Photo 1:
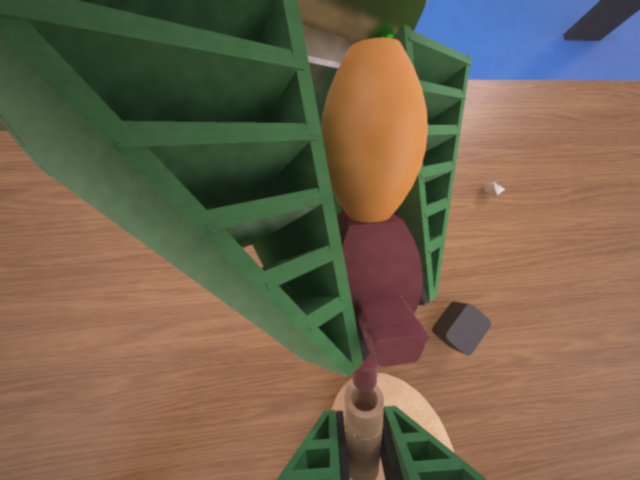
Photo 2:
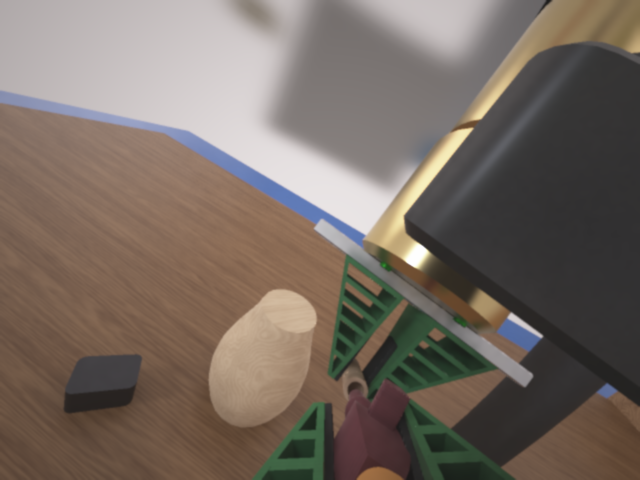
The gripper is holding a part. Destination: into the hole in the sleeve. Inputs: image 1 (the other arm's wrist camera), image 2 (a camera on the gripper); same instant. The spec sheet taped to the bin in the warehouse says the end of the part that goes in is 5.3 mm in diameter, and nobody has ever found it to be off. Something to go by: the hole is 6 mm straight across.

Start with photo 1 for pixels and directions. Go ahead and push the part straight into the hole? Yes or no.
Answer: Yes. It's lined up and straight, so guide it straight in.
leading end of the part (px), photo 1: (364, 380)
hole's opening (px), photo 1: (364, 397)
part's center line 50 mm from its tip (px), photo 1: (371, 122)
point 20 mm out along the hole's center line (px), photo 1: (365, 327)
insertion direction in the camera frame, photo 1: [0.04, 0.92, 0.39]
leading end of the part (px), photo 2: (356, 397)
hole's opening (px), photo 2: (355, 390)
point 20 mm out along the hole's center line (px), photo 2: (362, 421)
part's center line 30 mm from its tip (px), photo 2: (370, 460)
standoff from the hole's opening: 5.0 mm
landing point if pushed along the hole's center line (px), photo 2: (354, 391)
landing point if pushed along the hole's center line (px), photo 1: (364, 396)
